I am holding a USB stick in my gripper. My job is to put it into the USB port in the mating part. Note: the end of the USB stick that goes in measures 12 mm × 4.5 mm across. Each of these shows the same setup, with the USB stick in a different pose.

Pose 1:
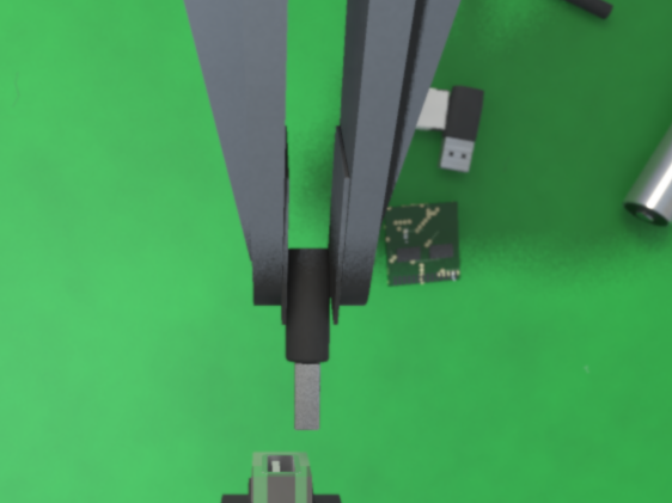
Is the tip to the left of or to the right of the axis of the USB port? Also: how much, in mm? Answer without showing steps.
right, 4.9 mm
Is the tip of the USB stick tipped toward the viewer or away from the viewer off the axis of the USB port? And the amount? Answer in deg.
0°
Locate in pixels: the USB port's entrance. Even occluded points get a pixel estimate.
(280, 463)
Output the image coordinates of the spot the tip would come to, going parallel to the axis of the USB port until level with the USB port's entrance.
(307, 465)
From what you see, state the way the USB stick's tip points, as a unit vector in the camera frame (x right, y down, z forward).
[0.00, 1.00, 0.09]

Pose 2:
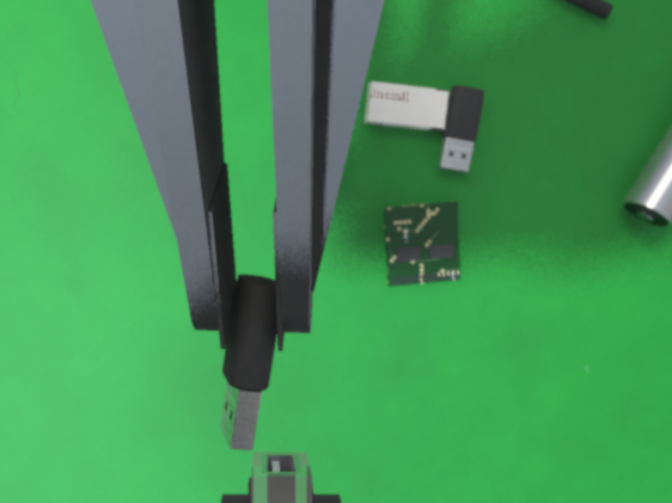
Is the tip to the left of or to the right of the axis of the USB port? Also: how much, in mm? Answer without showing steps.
left, 8.7 mm
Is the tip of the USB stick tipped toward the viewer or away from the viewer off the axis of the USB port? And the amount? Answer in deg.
away, 8°
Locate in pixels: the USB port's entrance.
(280, 463)
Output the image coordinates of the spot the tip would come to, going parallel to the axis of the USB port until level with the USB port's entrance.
(235, 453)
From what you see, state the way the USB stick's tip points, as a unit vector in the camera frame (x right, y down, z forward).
[-0.15, 0.96, 0.22]

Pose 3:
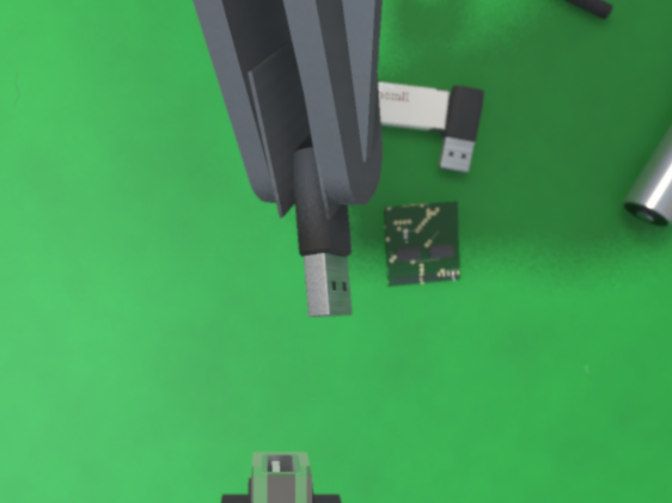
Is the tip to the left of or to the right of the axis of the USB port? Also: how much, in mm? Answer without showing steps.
right, 9.5 mm
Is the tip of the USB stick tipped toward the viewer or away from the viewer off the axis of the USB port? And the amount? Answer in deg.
toward, 5°
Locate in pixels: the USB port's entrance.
(280, 463)
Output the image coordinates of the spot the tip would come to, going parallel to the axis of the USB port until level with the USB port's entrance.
(330, 451)
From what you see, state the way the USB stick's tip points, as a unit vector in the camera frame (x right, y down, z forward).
[0.08, 1.00, -0.01]

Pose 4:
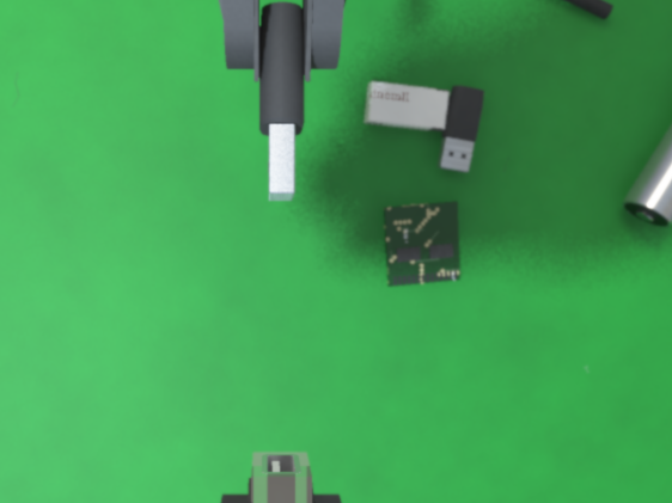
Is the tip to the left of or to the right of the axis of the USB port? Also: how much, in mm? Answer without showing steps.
0.0 mm
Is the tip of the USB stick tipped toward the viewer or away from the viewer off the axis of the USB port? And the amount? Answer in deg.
0°
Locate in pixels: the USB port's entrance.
(280, 463)
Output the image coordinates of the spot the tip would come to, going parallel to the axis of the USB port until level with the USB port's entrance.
(280, 463)
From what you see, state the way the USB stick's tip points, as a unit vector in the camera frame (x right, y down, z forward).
[0.00, 1.00, 0.08]

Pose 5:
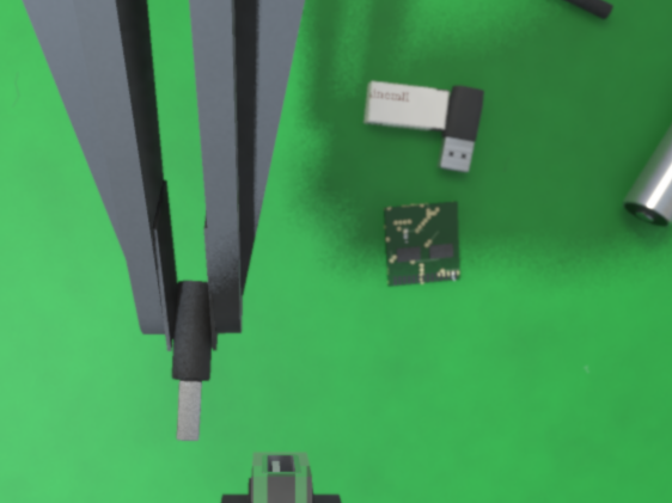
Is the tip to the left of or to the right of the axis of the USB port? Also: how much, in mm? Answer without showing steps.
left, 18.1 mm
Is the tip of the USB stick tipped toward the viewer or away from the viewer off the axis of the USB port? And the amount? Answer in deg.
toward, 6°
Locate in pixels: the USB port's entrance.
(280, 463)
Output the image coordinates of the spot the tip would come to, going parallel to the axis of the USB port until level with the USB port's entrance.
(188, 445)
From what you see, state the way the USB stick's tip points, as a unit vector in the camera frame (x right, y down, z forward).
[-0.05, 1.00, -0.03]

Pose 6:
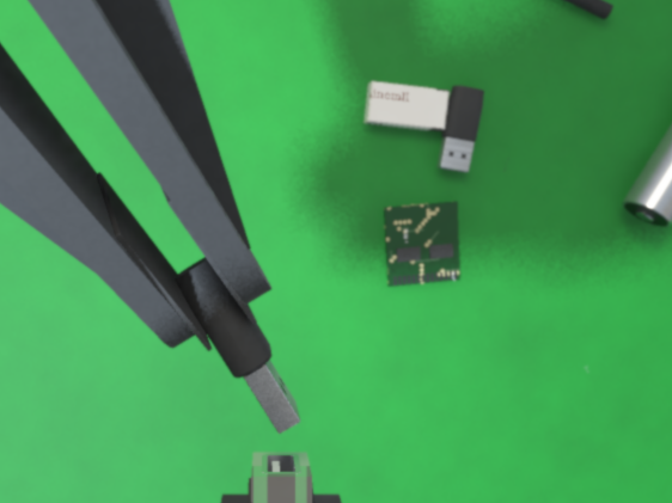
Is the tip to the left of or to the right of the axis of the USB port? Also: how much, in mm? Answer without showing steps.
right, 1.3 mm
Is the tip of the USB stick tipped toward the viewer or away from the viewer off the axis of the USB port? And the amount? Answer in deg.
away, 9°
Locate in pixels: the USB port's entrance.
(280, 463)
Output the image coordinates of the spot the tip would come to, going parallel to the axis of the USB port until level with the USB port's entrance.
(287, 469)
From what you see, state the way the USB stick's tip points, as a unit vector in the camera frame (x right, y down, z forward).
[0.51, 0.84, 0.19]

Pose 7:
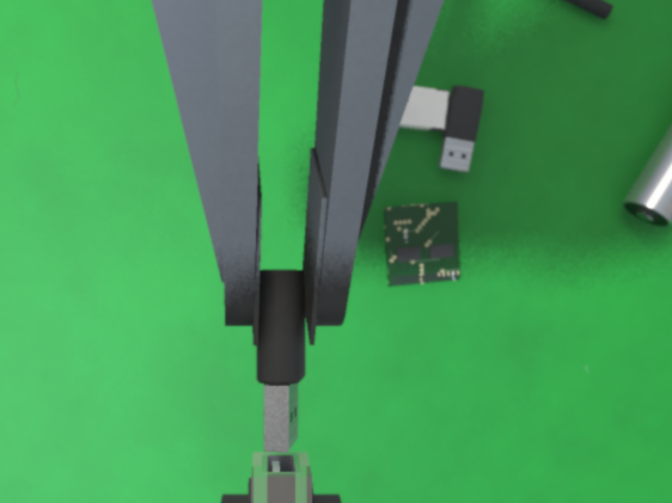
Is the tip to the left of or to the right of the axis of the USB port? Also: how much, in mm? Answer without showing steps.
right, 0.1 mm
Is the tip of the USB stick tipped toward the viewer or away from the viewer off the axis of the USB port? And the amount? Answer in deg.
0°
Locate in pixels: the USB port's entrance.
(280, 463)
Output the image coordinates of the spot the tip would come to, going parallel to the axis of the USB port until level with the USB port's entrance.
(281, 466)
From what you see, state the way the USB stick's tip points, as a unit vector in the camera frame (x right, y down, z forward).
[0.00, 1.00, 0.08]

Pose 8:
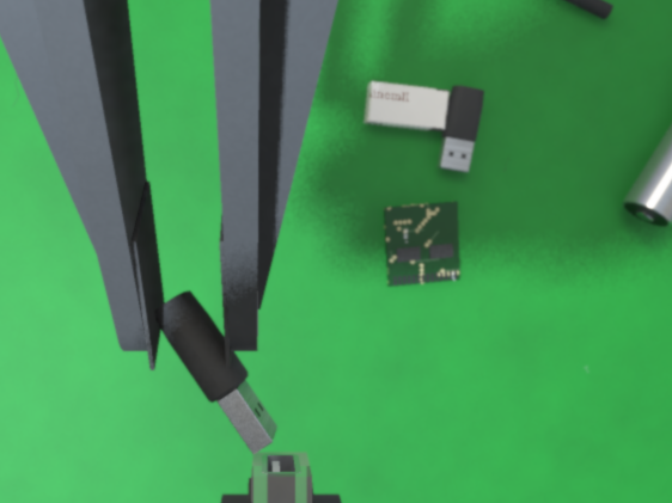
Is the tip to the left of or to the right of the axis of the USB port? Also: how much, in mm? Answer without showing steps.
left, 2.8 mm
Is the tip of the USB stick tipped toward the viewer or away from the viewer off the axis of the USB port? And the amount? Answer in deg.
toward, 1°
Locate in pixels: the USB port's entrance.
(280, 463)
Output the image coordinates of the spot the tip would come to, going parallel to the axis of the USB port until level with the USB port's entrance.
(266, 459)
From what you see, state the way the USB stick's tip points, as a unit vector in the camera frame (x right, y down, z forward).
[0.56, 0.83, 0.04]
